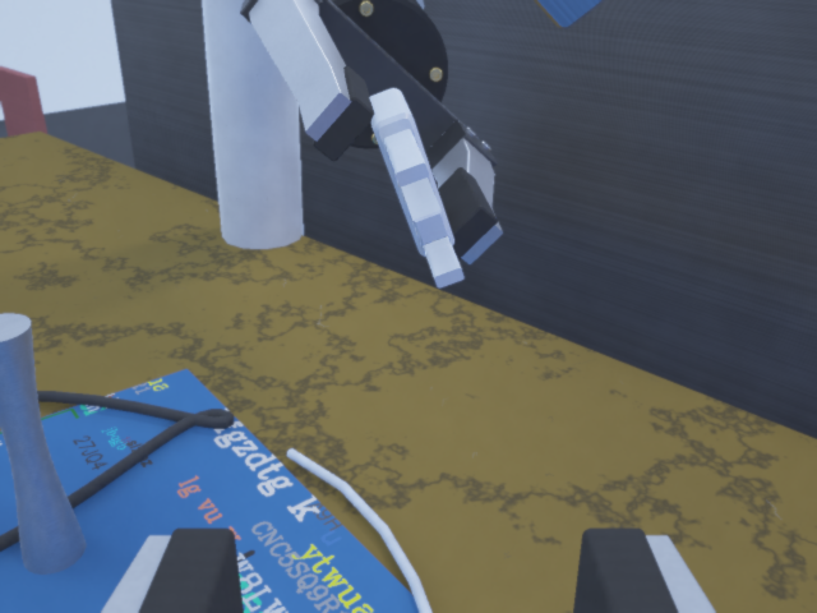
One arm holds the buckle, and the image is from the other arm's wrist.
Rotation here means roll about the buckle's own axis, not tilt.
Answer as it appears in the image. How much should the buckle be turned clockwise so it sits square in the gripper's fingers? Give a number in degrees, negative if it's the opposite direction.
-28

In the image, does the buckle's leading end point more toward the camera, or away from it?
Toward
